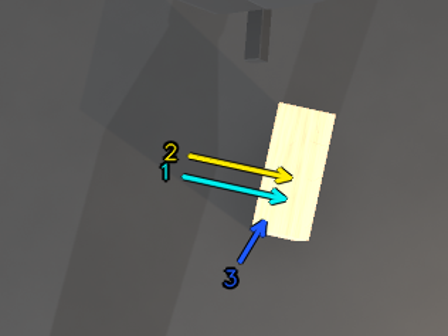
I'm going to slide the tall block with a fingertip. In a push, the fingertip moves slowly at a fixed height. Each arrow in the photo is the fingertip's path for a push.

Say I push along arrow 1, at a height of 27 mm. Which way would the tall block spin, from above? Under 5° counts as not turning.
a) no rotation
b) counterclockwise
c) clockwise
b
